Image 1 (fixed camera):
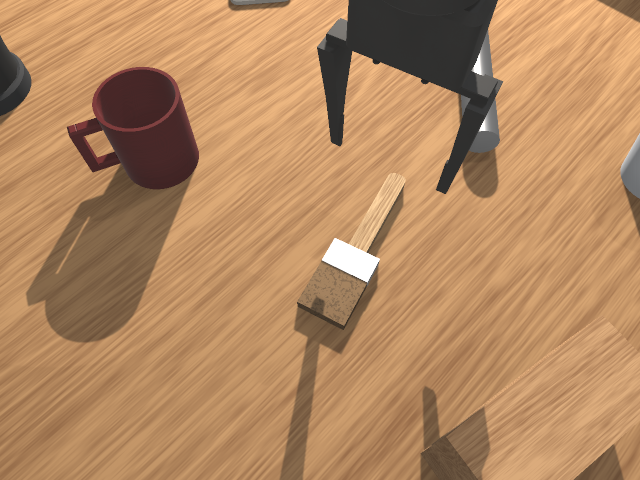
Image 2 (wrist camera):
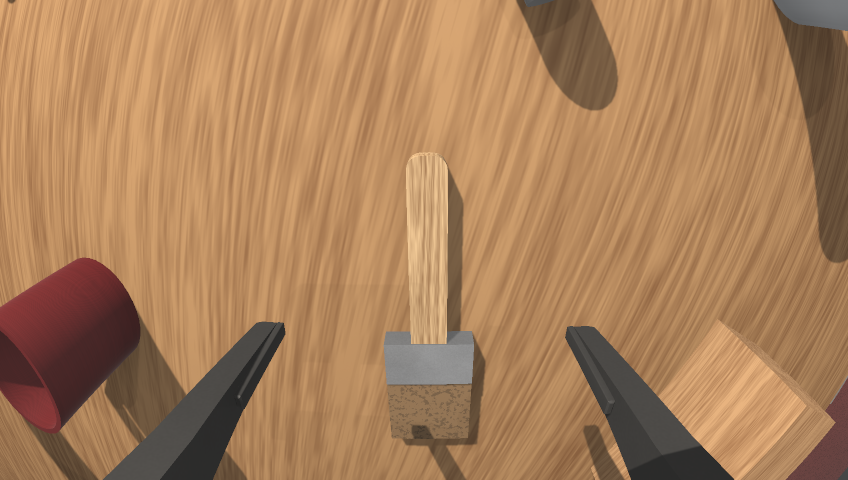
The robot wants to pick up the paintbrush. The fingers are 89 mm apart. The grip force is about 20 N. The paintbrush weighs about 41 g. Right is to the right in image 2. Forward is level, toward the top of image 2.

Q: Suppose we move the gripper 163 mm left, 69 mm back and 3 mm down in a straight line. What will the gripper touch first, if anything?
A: The mug
